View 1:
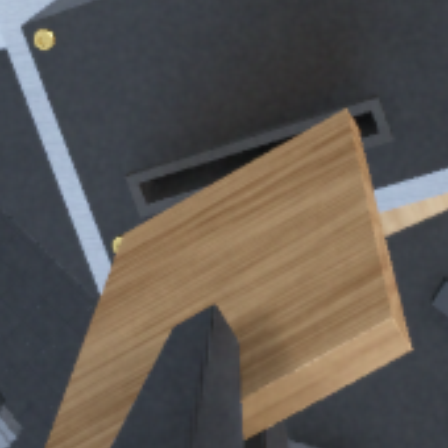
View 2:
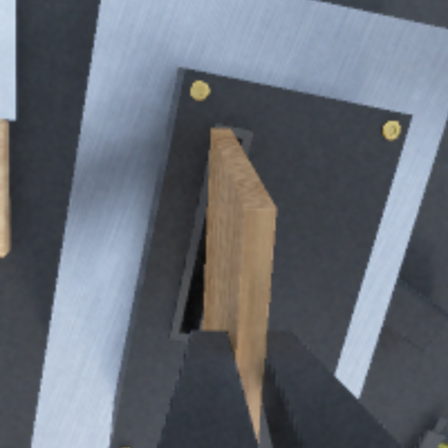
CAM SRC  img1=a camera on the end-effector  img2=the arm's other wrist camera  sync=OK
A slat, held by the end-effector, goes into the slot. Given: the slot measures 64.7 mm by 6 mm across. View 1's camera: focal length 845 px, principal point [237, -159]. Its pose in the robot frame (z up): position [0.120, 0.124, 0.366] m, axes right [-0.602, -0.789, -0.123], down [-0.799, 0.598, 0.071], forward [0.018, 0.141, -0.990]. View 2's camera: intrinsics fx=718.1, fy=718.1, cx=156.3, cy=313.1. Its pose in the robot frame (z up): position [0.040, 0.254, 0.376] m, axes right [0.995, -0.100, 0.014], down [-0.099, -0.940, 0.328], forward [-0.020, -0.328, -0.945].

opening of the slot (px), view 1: [256, 159]
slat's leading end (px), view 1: [239, 181]
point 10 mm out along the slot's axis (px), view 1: [252, 177]
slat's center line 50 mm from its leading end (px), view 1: [226, 299]
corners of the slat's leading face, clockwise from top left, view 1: [123, 234], [346, 107], [358, 127], [134, 253]
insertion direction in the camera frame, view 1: [0.12, -0.07, 0.99]
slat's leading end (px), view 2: [215, 238]
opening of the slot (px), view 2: [209, 240]
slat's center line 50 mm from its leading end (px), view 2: [231, 302]
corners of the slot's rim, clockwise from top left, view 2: [222, 134], [242, 138], [197, 335], [179, 332]
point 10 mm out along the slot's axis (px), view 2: [212, 247]
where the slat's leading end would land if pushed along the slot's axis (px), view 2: [212, 230]
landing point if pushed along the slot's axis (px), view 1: [244, 161]
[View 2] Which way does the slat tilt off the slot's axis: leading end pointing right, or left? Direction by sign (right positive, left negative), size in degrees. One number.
1
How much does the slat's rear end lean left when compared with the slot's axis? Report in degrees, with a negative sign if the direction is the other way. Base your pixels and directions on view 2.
1
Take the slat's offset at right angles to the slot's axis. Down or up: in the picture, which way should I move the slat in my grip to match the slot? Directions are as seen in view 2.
down
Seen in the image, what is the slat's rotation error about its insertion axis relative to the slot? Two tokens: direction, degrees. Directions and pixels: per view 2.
anticlockwise 10
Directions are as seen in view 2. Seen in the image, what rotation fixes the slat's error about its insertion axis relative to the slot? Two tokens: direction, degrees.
clockwise 10
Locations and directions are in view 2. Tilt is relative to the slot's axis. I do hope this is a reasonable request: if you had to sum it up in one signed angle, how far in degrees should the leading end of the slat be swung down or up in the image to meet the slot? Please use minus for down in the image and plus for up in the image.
-4°
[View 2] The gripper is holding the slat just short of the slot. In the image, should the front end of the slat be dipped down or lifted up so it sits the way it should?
down
